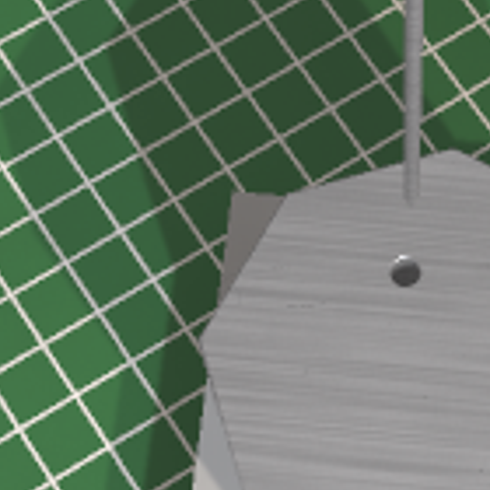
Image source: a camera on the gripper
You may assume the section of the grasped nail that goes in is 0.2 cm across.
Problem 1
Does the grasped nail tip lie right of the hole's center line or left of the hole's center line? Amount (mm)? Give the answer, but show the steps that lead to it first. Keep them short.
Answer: Bottom at x=411, y=207, hole at x=405, y=271
Gap along the axis ≈ 40.4 mm
Pushed straight in, it lands at x=409, y=322
Its miss has a component of 4.8 px right
Scale that way ≈ 6.4 px/mm
Offset = 4.8 / 6.4 = 0.7 mm
Final answer: 0.7 mm right
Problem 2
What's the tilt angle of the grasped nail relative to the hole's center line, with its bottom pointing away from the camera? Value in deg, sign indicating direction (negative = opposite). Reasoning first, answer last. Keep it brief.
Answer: If it were straight, the grasped nail would be seen about 26° from end-on
It's seen about 33° from end-on
Its upper end leans 33 - 26 = 7° farther from the camera, so its bottom points closer to the camera
Final answer: -7
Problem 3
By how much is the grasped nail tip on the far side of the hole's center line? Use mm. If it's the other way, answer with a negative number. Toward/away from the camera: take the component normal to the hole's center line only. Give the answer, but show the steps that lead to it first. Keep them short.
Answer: Bottom at x=411, y=207, hole at x=405, y=271
Gap along the axis ≈ 40.4 mm
Pushed straight in, it lands at x=409, y=322
Its miss has a component of 50.3 px closer to the camera
Scale that way ≈ 5.96 px/mm
Offset = 50.3 / 5.96 = 8.4 mm
Final answer: -8.4
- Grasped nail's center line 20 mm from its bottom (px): x=412, y=112
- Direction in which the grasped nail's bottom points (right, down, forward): [-0.04, 0.39, 0.92]
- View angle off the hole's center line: 23°
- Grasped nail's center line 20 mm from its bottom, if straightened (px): x=411, y=132
